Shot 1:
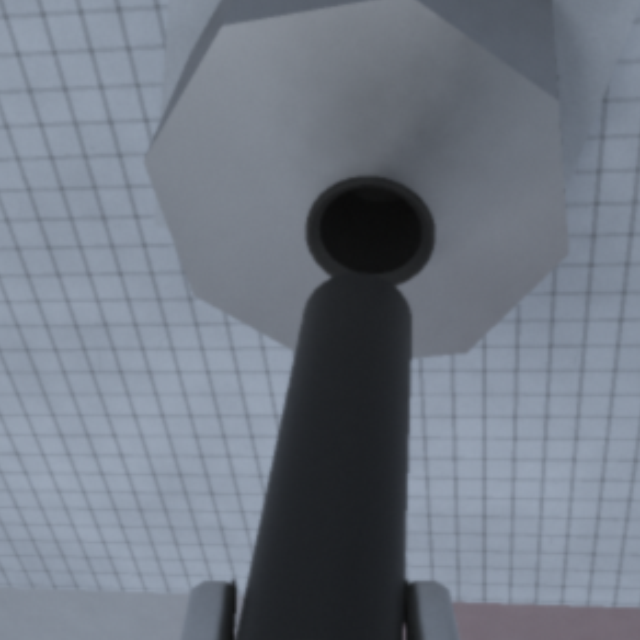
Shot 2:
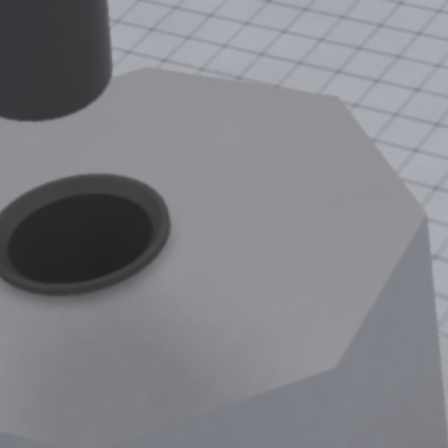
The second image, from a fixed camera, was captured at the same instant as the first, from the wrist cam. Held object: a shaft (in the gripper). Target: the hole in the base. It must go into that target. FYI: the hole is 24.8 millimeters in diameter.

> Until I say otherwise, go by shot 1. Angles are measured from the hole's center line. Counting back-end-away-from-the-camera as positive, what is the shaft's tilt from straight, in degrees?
-11 degrees
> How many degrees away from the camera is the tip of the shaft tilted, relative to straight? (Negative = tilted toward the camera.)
11°
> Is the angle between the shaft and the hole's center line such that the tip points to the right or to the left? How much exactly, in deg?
1 degree left
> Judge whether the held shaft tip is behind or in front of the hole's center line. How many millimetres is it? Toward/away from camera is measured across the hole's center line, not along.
0.3 mm behind
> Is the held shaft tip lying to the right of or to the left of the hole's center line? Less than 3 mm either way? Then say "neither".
neither
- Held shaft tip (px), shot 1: [357, 322]
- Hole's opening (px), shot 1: [369, 236]
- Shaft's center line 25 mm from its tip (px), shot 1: [350, 382]
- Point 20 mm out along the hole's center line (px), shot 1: [362, 288]
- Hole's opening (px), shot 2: [77, 229]
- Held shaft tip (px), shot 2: [35, 69]
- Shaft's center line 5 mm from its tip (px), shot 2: [32, 44]
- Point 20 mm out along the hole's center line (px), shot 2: [53, 131]
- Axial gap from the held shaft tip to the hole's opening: 32.0 mm
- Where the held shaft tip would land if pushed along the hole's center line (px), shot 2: [75, 229]
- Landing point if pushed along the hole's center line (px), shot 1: [370, 238]
